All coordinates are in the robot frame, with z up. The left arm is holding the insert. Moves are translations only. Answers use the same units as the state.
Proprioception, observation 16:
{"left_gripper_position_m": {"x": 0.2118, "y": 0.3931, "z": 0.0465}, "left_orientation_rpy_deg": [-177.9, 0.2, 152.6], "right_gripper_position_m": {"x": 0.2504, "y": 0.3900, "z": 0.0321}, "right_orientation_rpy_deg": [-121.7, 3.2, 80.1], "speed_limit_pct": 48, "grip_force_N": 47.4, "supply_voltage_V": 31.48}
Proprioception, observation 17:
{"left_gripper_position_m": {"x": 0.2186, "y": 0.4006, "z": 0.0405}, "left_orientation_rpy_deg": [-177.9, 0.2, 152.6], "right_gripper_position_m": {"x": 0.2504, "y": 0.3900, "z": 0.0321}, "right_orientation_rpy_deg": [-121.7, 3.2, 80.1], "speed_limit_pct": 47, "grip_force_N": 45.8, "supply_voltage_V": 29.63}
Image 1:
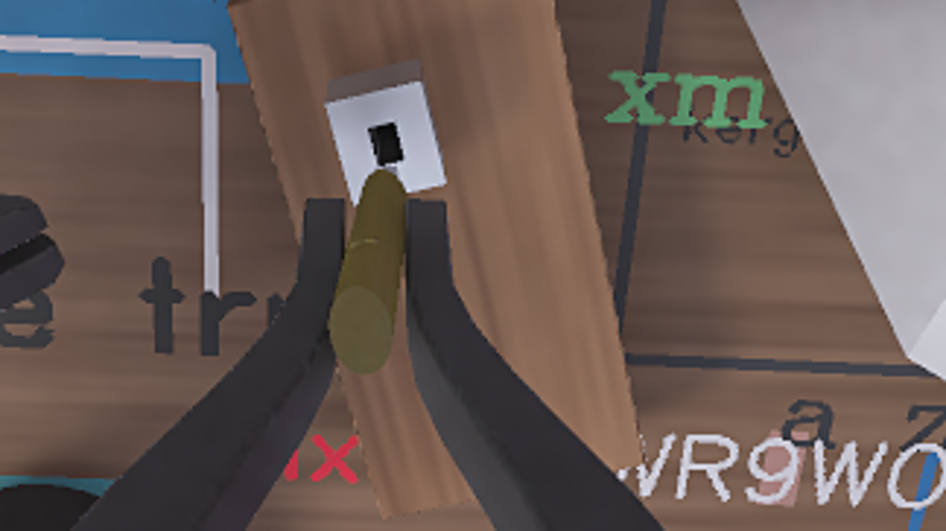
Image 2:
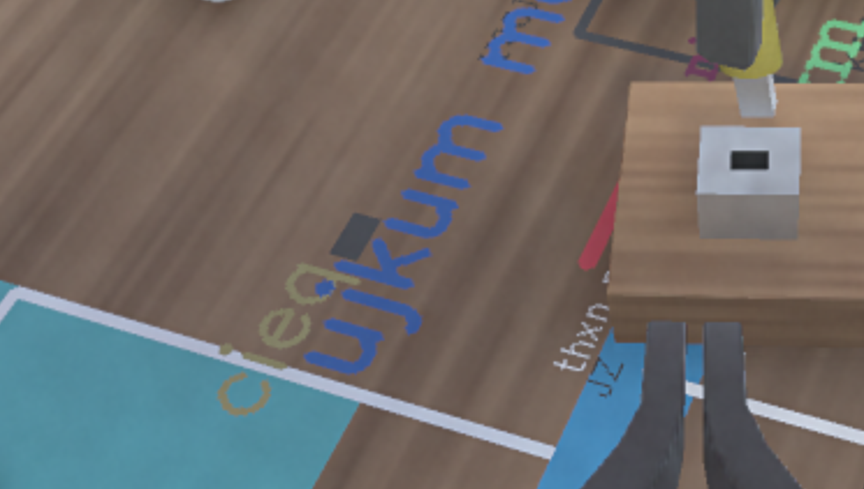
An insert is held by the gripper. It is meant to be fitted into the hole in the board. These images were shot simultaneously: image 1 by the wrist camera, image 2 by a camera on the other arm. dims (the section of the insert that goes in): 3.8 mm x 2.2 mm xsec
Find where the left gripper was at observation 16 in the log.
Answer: {"x": 0.2118, "y": 0.3931, "z": 0.0465}

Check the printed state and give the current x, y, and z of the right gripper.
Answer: {"x": 0.2504, "y": 0.3900, "z": 0.0321}
